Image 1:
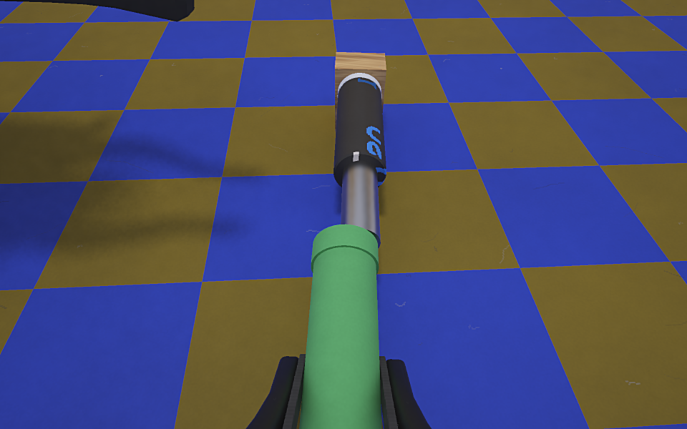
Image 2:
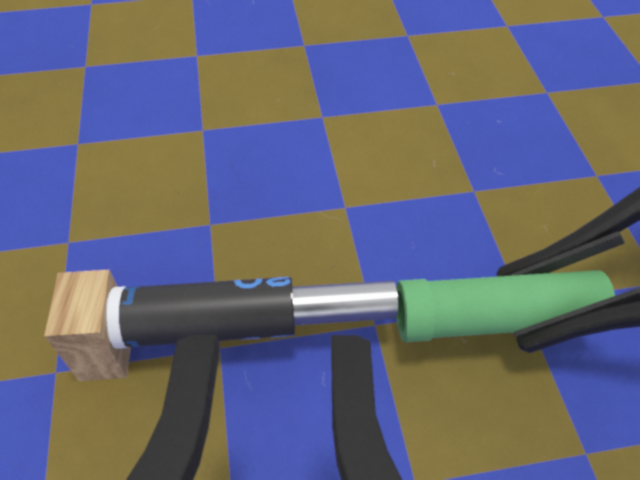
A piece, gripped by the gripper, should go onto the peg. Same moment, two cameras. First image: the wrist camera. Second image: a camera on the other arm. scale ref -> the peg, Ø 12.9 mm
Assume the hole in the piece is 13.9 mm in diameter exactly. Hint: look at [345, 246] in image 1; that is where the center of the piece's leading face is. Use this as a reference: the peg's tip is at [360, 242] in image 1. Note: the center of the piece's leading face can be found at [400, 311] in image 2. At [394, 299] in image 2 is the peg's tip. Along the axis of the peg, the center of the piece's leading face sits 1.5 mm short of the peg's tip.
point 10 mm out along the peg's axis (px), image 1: [360, 267]
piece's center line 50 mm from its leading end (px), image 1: [341, 404]
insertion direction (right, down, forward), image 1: [0.02, -0.70, 0.71]
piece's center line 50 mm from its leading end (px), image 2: [546, 301]
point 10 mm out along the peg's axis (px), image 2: [423, 297]
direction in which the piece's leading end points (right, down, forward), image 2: [-1.00, 0.06, -0.06]
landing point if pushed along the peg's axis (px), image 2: [396, 311]
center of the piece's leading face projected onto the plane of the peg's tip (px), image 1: [345, 242]
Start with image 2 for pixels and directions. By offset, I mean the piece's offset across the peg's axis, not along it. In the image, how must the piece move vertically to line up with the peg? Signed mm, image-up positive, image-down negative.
+4.1 mm
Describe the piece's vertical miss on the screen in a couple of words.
Too far down
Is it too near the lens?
Yes
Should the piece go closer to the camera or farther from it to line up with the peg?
Farther
